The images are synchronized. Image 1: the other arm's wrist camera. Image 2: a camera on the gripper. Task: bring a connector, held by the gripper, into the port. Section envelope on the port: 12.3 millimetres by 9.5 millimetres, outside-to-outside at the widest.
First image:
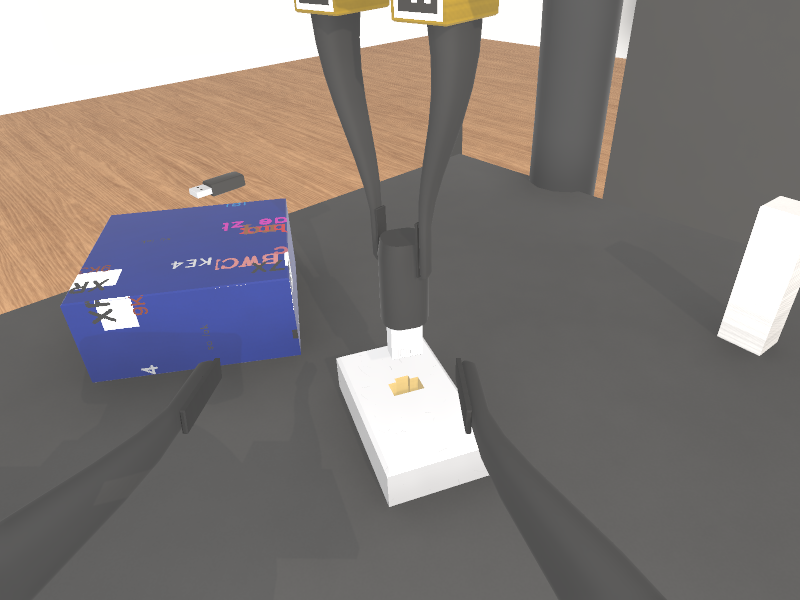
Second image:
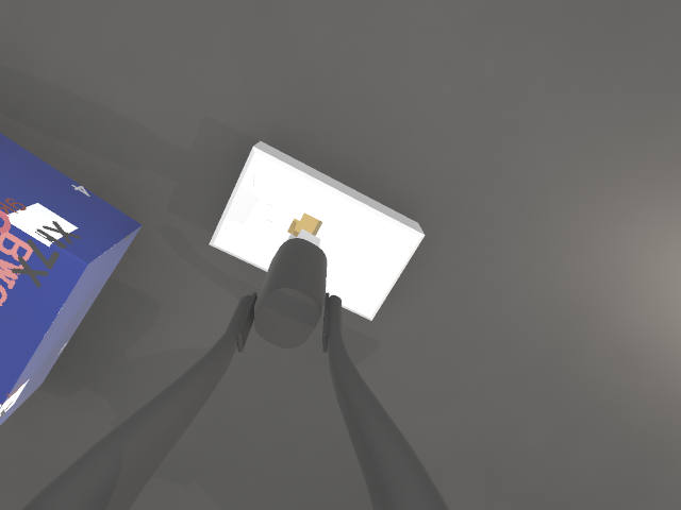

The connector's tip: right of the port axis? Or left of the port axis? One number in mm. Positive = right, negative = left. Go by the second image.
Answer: 0.0

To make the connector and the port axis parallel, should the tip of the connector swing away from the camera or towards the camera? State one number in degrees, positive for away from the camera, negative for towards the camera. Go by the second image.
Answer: -1

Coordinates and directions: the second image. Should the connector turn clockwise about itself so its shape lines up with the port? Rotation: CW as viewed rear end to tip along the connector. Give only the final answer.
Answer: no

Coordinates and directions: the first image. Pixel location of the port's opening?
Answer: (406, 386)

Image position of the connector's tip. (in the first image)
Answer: (405, 351)

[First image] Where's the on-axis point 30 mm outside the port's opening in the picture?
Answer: (404, 322)

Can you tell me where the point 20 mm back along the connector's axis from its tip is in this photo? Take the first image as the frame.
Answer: (404, 306)

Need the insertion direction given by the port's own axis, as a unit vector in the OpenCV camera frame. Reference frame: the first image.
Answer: [0.03, 0.83, 0.55]

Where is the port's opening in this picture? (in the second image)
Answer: (305, 232)

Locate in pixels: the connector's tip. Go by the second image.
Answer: (302, 248)

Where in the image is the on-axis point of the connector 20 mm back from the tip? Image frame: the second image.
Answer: (296, 272)

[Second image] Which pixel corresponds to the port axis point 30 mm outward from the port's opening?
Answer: (298, 264)

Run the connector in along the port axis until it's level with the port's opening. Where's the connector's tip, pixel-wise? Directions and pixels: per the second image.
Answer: (305, 232)

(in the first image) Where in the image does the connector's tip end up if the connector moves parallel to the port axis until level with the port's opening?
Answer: (406, 386)
